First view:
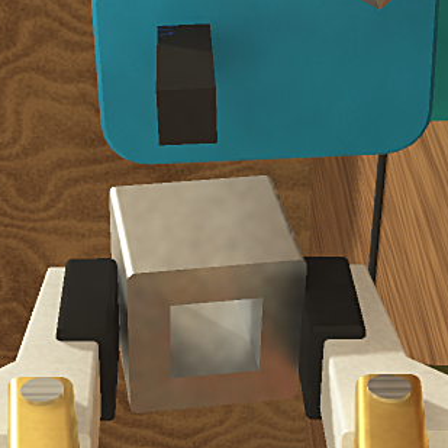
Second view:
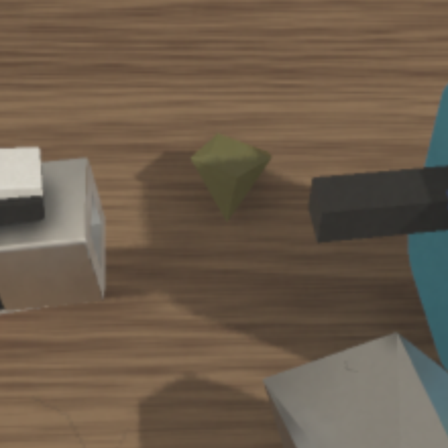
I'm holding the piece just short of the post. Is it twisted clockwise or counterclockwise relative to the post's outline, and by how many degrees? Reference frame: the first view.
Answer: Clockwise, 2 degrees.

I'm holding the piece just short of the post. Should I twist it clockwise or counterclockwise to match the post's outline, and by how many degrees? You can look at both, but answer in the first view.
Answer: Counterclockwise, 2 degrees.

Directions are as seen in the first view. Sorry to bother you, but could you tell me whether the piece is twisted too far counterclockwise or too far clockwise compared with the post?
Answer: Clockwise

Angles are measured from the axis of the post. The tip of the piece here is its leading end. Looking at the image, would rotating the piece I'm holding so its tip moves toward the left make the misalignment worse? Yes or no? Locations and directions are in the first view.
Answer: Yes

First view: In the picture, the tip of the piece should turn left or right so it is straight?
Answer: right

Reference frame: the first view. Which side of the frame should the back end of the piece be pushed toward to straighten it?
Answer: Left

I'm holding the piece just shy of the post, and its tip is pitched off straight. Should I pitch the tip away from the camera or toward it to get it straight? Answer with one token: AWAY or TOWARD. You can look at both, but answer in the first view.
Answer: AWAY
